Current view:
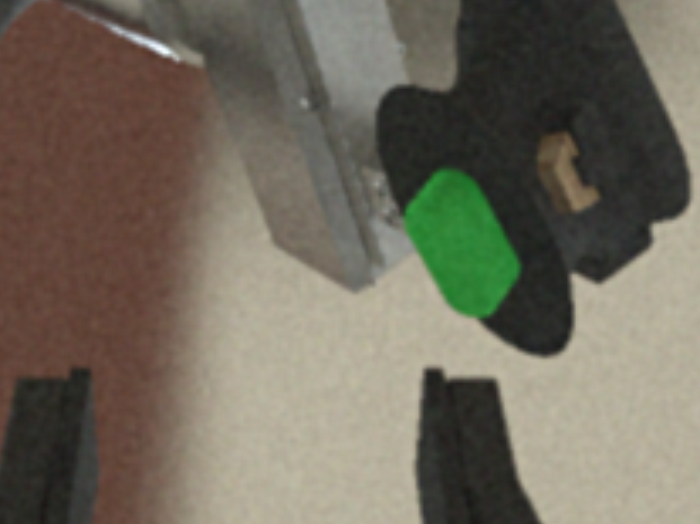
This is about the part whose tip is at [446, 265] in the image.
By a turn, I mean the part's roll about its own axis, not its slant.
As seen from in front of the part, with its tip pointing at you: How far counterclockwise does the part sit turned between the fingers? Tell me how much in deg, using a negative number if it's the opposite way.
14.3
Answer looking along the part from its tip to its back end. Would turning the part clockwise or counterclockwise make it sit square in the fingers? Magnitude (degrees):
clockwise, 14.3°
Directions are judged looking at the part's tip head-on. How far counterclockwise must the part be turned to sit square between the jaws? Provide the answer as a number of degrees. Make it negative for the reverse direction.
-14.3
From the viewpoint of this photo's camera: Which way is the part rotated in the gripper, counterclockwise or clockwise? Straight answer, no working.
counterclockwise
